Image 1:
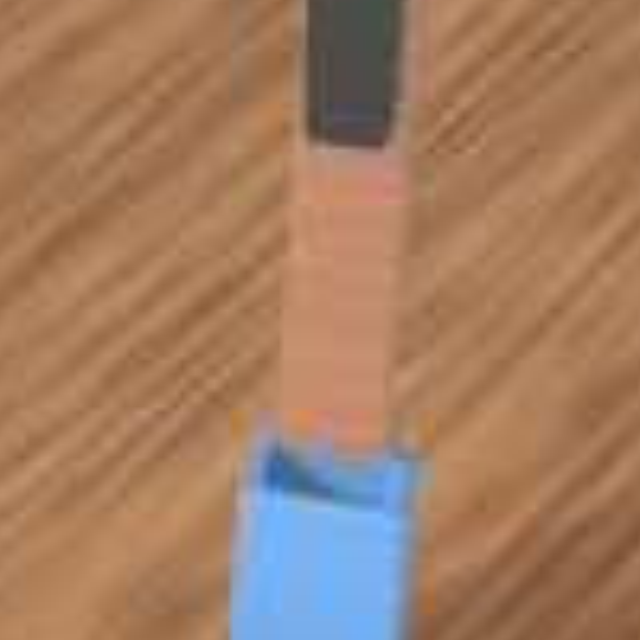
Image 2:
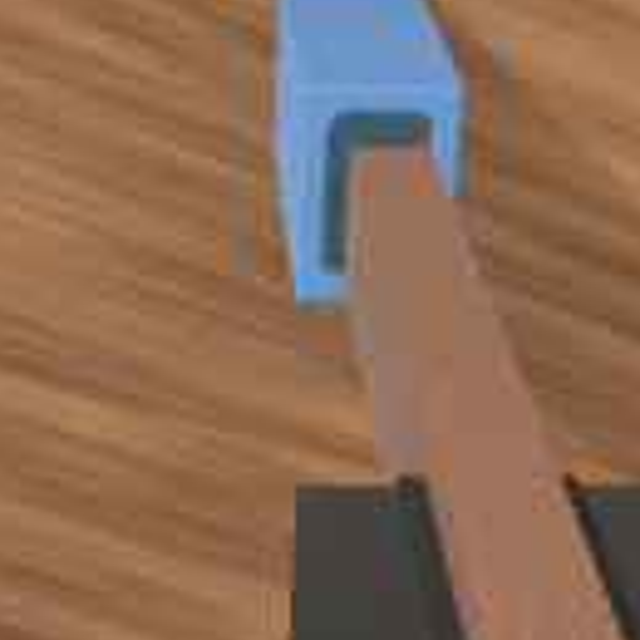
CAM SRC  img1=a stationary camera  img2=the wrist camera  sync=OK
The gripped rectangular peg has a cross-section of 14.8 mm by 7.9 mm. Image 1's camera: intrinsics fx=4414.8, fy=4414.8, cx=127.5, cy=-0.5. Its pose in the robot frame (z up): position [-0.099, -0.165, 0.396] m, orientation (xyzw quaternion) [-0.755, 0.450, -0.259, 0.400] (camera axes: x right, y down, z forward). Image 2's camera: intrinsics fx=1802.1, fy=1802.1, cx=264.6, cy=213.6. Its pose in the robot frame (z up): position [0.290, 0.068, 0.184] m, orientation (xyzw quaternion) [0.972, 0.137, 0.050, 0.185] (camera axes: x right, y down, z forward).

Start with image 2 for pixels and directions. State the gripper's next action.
It's lined up and straight, so slide it straight in.
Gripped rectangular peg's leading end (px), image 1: [333, 433]
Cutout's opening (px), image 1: [330, 472]
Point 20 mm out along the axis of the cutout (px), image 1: [338, 353]
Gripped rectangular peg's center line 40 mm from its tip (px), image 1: [351, 187]
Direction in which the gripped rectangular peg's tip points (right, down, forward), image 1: [-0.03, 0.84, 0.54]
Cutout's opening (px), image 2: [379, 197]
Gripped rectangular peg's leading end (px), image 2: [388, 222]
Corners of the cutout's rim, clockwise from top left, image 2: [331, 113], [436, 115], [425, 277], [323, 277]
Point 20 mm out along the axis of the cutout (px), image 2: [403, 282]
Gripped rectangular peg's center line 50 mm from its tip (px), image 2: [470, 505]
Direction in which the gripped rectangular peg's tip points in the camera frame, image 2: [-0.05, -0.38, 0.92]
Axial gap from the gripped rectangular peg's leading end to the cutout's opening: 6.4 mm
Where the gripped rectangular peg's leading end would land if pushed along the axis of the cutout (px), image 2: [381, 197]
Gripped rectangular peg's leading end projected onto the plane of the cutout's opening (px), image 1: [330, 471]
